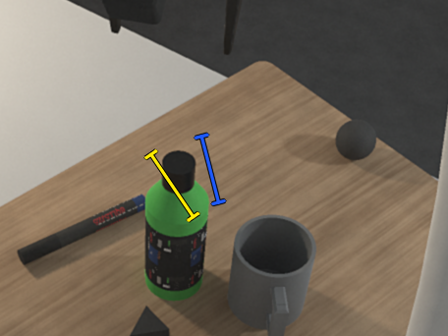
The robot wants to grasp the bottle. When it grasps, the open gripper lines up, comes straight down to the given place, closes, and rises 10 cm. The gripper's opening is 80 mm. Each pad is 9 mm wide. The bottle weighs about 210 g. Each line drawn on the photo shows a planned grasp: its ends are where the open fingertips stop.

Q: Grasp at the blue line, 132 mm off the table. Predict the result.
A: The fingers miss it, and close on air.
